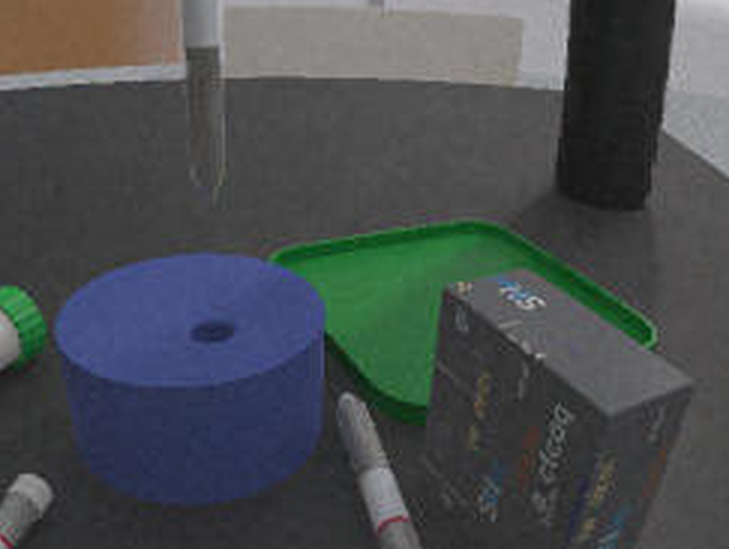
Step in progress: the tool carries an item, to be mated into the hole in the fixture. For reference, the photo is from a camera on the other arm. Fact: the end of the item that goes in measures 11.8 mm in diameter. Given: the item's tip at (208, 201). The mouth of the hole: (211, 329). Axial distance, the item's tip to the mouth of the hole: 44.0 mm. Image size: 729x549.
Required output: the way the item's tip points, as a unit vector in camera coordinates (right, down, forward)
[-0.01, 0.83, 0.55]

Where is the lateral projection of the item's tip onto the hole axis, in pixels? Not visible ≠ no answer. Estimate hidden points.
(204, 209)

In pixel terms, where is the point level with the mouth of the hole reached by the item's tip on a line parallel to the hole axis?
(214, 319)

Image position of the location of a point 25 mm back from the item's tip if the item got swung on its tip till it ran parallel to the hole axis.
(205, 127)

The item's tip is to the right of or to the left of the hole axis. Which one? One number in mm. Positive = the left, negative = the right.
-1.4

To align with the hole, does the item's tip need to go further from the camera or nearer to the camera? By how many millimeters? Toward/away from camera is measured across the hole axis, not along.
7.1 mm nearer

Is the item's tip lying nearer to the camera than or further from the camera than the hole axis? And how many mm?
7.1 mm further
